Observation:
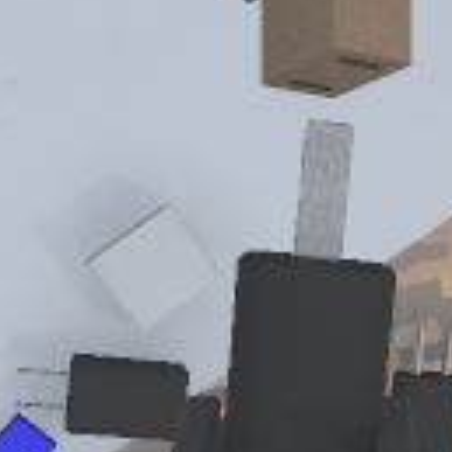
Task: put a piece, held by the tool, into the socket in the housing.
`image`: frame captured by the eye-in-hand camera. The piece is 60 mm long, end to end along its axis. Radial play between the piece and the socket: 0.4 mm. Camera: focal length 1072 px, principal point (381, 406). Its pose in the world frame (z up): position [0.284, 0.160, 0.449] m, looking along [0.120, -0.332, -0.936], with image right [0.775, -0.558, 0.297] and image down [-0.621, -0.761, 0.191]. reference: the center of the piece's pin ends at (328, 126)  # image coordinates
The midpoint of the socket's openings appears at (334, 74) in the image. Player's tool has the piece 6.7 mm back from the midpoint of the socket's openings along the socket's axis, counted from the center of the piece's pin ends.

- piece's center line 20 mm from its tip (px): (315, 269)
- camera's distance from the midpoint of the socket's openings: 15.6 cm
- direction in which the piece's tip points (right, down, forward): [0.10, -0.98, -0.15]
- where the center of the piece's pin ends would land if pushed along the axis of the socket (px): (328, 78)
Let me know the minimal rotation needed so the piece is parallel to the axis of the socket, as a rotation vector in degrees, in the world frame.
[-7, 6, 3]
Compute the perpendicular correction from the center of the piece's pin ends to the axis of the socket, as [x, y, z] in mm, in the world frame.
[0.5, 0.0, 1.7]
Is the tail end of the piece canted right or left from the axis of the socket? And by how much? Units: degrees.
left, 6°
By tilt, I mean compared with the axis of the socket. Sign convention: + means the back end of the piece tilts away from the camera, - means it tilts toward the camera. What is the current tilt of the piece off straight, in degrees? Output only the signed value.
+8
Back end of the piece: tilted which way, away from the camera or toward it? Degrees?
Away from the camera, 8°
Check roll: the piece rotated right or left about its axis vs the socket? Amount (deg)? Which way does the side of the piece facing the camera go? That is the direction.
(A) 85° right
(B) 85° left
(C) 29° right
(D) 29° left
D
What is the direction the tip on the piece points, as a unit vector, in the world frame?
[0.67, 0.74, -0.01]
